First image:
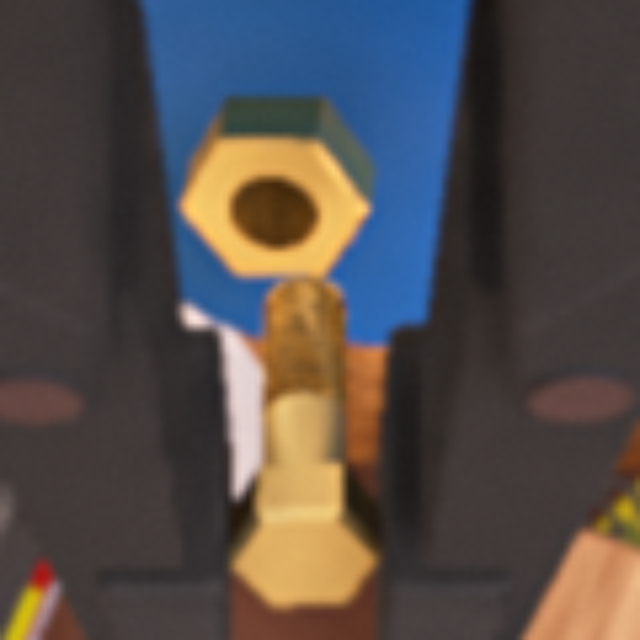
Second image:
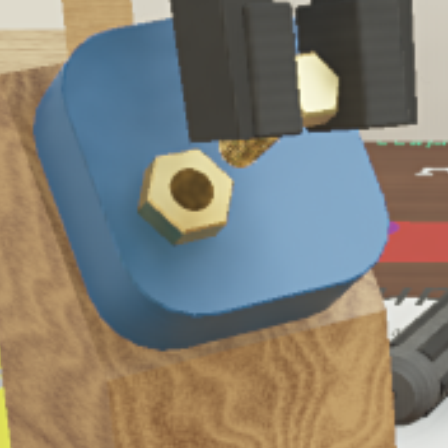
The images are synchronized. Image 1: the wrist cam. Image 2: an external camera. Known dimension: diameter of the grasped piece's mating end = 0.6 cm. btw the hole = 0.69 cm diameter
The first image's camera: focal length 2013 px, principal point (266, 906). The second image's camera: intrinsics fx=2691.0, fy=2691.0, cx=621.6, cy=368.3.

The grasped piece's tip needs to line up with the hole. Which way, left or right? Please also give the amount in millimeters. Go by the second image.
Left, 3.0 mm
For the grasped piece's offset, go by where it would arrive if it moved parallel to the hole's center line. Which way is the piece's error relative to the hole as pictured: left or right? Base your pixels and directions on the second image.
Right
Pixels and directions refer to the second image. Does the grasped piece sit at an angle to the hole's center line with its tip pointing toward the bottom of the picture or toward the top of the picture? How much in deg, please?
Down, 2 degrees
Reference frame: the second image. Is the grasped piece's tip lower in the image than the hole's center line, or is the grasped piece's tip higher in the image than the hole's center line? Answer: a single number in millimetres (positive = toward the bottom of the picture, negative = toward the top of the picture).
-2.4
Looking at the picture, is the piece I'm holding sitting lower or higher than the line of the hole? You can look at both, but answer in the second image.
higher
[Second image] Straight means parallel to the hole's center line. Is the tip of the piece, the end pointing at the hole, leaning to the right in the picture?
No
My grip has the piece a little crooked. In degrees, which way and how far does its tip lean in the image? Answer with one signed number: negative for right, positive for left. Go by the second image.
6°
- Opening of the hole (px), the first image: (273, 213)
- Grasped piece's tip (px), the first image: (305, 305)
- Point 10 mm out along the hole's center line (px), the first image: (257, 306)
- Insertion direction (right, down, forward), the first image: [0.12, -0.85, 0.51]
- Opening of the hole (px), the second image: (192, 189)
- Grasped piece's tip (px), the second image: (236, 150)
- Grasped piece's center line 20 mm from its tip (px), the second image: (298, 94)
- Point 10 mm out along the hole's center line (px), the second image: (213, 164)
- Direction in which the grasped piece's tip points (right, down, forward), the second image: [-0.54, 0.33, 0.77]
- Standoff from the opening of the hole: 11.0 mm
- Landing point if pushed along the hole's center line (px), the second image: (212, 178)
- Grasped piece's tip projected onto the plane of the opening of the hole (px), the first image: (322, 203)
